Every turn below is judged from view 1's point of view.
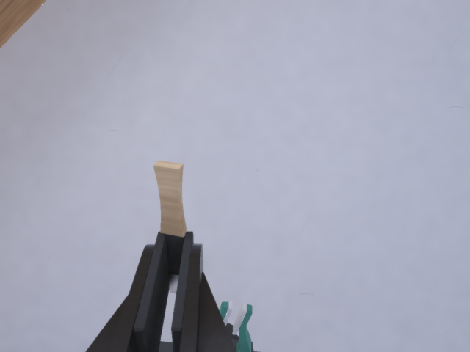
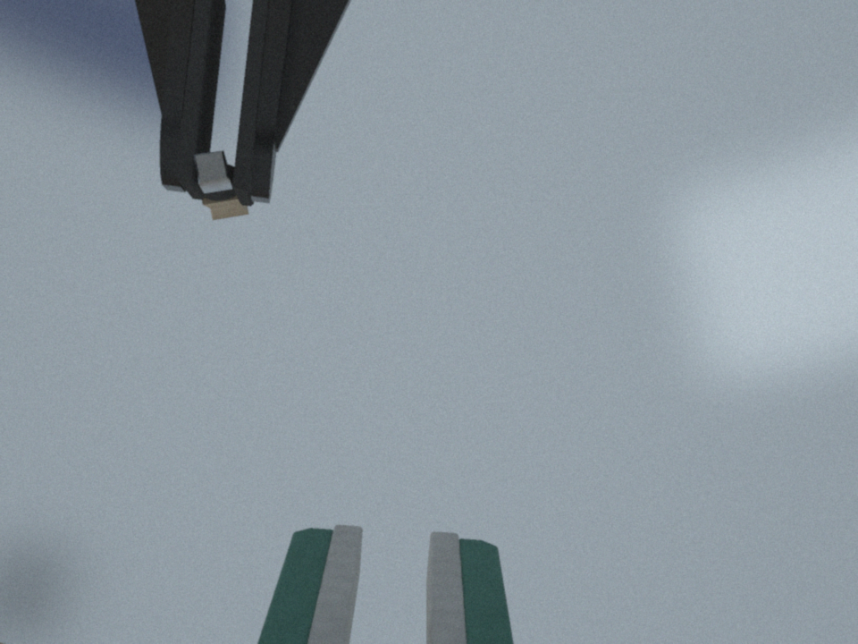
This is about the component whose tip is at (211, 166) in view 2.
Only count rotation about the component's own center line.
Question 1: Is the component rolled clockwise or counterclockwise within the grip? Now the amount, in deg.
17° clockwise
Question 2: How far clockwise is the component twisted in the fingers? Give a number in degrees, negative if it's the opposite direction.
+17
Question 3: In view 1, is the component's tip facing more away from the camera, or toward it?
away
